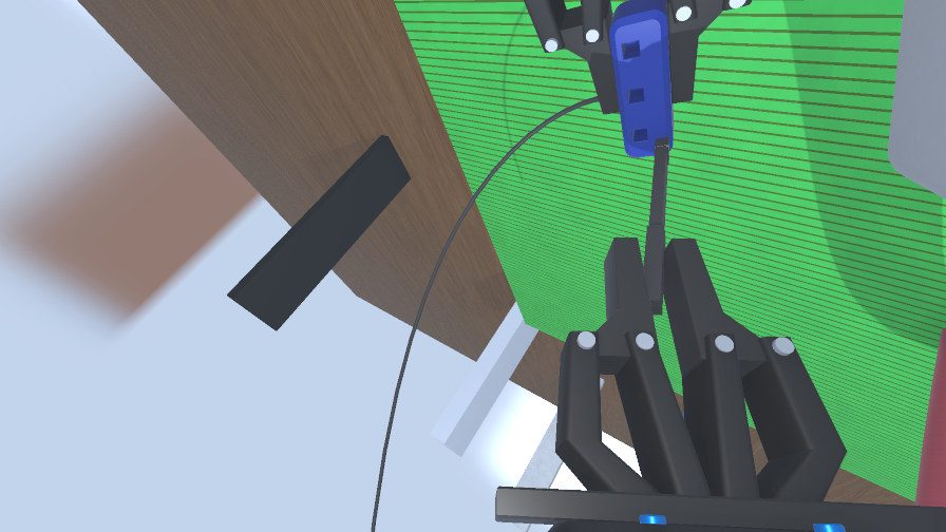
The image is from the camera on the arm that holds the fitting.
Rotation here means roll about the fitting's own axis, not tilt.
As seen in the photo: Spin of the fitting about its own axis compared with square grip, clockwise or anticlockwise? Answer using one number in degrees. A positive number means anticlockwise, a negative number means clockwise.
21.0

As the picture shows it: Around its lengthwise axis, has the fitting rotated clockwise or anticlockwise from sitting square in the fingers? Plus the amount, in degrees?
anticlockwise, 21.0°
